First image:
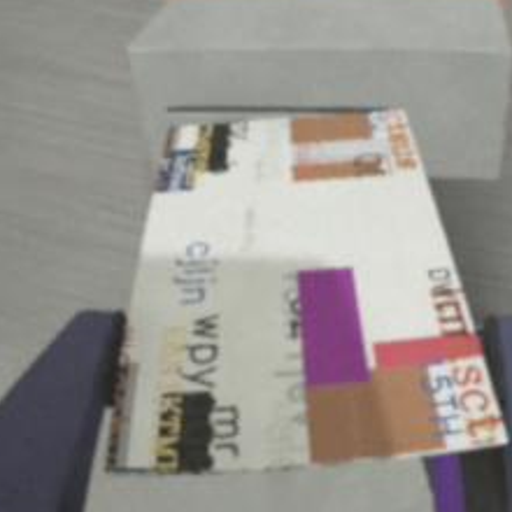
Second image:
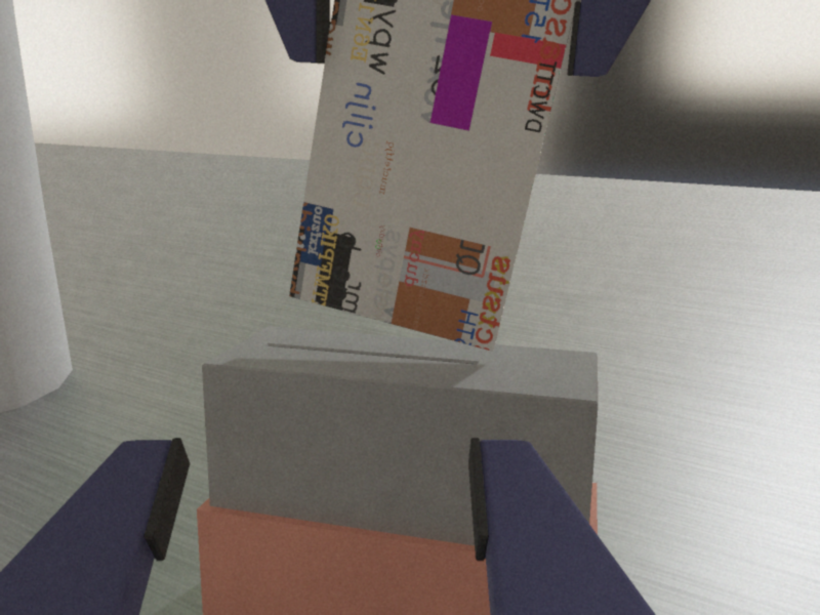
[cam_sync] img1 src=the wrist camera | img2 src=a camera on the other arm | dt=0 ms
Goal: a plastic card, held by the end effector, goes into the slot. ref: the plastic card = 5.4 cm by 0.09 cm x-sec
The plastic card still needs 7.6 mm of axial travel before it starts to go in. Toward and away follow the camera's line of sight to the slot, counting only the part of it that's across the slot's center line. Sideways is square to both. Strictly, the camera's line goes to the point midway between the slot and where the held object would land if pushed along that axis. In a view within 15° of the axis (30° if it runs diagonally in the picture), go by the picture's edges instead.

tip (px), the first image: [285, 119]
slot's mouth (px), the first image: [273, 111]
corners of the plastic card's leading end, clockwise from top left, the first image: [175, 126], [397, 110], [397, 113], [175, 130]
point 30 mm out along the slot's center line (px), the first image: [246, 186]
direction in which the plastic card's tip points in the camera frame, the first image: [-0.13, -0.60, 0.79]
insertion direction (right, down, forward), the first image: [0.06, -0.60, 0.80]
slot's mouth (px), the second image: [367, 353]
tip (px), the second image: [388, 323]
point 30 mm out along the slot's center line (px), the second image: [367, 234]
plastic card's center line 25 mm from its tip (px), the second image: [407, 225]
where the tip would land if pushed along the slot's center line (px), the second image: [388, 352]
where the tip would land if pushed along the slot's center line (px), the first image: [291, 103]

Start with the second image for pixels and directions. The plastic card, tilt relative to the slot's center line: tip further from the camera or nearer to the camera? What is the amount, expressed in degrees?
3.3 degrees further

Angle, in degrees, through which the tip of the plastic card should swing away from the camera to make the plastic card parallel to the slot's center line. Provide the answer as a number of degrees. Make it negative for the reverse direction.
-3.3

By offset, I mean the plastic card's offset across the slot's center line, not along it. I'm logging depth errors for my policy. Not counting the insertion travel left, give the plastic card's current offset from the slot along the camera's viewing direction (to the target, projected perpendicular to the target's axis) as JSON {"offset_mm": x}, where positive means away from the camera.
{"offset_mm": 0.9}

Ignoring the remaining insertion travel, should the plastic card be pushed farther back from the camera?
No.

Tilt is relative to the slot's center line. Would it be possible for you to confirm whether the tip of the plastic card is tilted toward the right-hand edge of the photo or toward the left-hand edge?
It is tilted toward the left-hand edge.

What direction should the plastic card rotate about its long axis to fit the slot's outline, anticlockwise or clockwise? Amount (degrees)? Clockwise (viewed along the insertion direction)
0.7 degrees anticlockwise

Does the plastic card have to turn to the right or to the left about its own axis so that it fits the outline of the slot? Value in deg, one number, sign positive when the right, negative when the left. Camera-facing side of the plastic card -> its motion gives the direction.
0.7

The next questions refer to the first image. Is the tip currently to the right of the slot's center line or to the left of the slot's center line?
right

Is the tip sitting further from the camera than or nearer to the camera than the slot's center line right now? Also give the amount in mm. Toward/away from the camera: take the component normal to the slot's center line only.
3.9 mm nearer

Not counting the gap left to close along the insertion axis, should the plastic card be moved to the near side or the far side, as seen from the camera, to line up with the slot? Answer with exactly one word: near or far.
far
